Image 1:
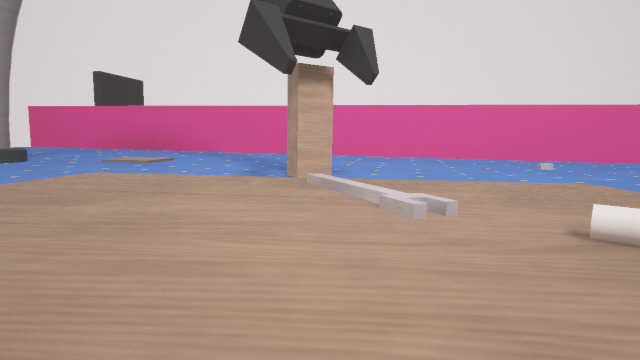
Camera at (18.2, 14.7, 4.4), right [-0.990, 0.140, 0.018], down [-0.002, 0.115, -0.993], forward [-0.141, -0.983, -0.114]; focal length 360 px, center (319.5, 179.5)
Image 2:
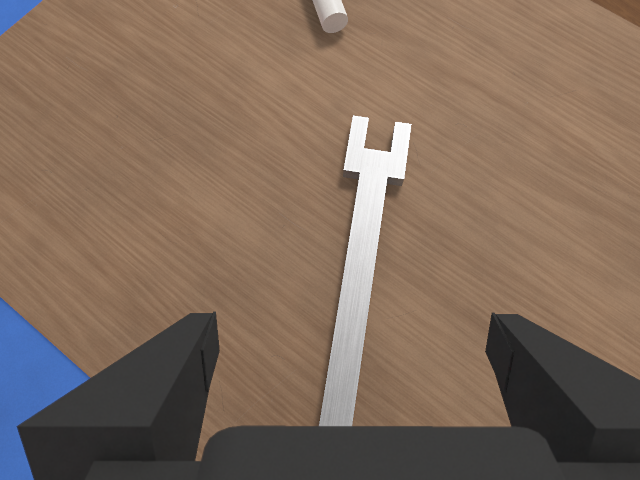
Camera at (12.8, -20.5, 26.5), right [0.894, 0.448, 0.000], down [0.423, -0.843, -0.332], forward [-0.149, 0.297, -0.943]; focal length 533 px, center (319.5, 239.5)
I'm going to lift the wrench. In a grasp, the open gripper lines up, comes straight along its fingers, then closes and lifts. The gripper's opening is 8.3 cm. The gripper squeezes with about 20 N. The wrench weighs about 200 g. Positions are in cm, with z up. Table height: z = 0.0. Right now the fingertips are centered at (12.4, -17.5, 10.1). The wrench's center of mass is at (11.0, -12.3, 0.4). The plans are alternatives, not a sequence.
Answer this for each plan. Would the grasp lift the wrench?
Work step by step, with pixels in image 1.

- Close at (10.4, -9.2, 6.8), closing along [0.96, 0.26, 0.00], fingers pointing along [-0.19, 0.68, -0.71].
Open fingertips: (329, 100) and (433, 107)
Their height above the table: 6.8 cm
Way in: clear.
Between the pads: nothing. They close 7.7 cm short of it.
Answer: No

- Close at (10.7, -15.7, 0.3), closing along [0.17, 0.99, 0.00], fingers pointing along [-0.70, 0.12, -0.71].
Open fingertips: (359, 194) and (353, 181)
Their height above the table: 0.3 cm
Way in: a finger hits the wrench at (358, 186).
Answer: No

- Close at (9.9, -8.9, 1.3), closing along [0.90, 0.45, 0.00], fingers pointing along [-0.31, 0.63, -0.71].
Open fingertips: (342, 189) and (429, 182)
Their height above the table: 1.3 cm
Way in: clear.
The fingers overlap it by 0.1 cm from their tips.
Width at the pads: 1.4 cm
Once gripped, the pads press on it about 15° from head-on.
Weight: about 200 g
Center of mass: (362, 190)
The pads can hold that.
Answer: Yes
